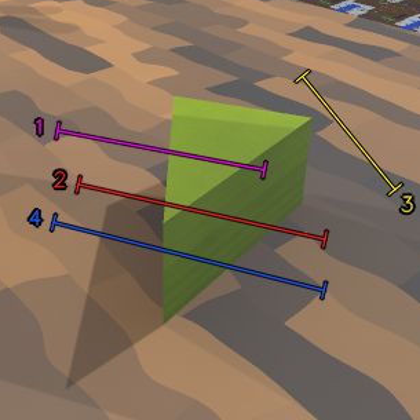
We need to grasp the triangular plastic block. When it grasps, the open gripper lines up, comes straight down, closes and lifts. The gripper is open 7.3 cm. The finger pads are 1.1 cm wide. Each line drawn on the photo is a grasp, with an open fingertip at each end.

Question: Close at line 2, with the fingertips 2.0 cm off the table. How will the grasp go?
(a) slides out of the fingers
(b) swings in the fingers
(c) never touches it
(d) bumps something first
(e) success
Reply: e
